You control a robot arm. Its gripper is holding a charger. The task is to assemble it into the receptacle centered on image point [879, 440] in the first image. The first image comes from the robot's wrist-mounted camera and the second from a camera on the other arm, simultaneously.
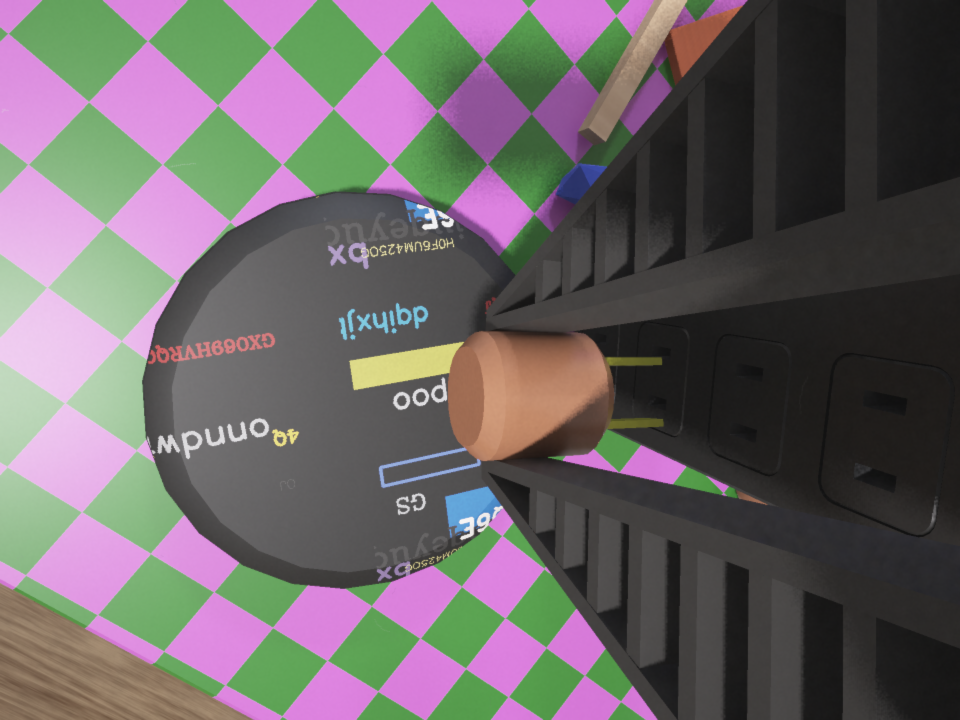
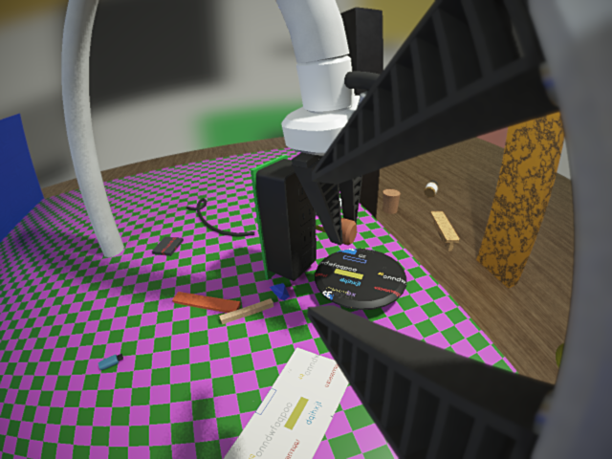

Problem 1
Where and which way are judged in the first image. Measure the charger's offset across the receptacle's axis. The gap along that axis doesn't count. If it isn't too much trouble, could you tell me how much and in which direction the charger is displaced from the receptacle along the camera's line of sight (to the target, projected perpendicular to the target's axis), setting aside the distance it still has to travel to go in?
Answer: 37.0 mm away from the camera
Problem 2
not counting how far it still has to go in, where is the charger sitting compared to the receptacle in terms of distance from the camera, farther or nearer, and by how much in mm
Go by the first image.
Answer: farther, 37.0 mm
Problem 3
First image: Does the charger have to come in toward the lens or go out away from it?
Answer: in
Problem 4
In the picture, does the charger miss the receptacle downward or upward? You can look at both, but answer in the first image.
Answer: It misses upward in the picture.
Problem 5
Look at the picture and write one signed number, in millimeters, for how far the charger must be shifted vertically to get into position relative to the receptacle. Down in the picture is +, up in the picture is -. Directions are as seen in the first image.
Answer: +10.6 mm
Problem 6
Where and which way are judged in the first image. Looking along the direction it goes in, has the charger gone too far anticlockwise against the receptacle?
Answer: Yes
